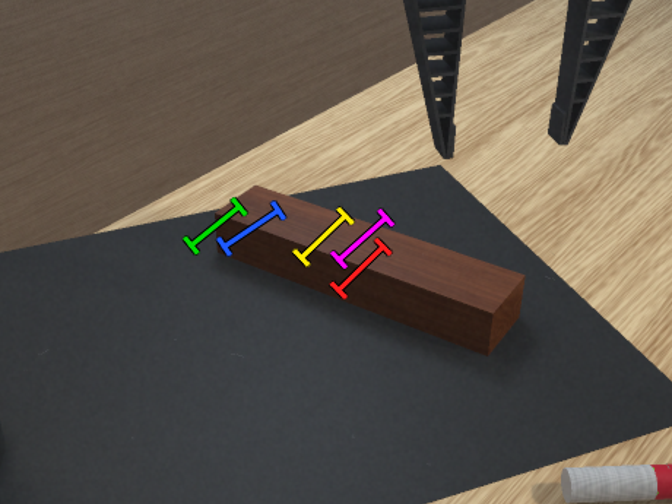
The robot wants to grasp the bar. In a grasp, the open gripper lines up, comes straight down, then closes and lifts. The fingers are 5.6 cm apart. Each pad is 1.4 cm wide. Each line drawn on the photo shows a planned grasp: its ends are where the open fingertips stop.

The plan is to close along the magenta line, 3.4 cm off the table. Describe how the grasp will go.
The fingers miss it, and close on air.
